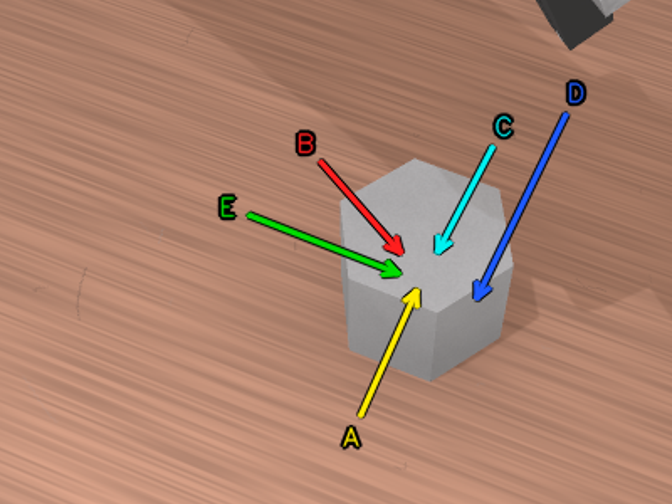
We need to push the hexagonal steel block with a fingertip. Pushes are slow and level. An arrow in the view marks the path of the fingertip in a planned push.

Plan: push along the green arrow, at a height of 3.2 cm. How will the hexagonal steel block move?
It slides, and turns counterclockwise by about 30° (seen from above).

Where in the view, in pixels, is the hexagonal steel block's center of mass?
(422, 271)

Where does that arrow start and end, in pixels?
From (249, 215) to (398, 273)
